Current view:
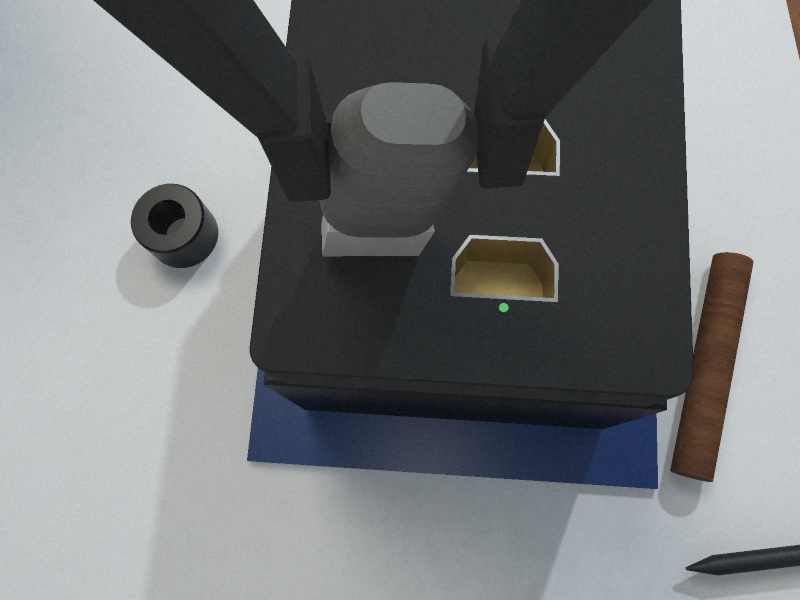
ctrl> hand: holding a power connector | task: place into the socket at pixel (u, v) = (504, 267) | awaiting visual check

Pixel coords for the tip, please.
(369, 229)
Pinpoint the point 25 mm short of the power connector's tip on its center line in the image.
(386, 185)
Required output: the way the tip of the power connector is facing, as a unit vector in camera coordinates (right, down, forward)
[-0.17, 0.24, 0.96]
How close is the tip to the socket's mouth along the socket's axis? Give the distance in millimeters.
2.3 mm
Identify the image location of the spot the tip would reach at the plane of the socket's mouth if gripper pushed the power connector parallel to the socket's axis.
(370, 233)
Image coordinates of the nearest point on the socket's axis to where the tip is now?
(506, 264)
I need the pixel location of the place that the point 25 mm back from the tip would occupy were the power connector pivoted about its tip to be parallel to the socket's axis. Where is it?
(359, 183)
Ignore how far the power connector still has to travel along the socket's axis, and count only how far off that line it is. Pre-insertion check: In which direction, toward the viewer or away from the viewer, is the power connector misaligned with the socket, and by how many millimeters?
Away from the viewer, 6.3 mm
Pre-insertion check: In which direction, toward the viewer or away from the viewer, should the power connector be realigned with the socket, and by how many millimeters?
Toward the viewer, 6.3 mm
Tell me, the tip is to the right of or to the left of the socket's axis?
left
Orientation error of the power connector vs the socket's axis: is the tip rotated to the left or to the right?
left
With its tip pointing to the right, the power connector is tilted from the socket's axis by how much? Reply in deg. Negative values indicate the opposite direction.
-12
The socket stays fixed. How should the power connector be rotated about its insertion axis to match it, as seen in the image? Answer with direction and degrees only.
clockwise 7 degrees
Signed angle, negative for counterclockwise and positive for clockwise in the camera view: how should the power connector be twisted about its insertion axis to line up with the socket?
7°
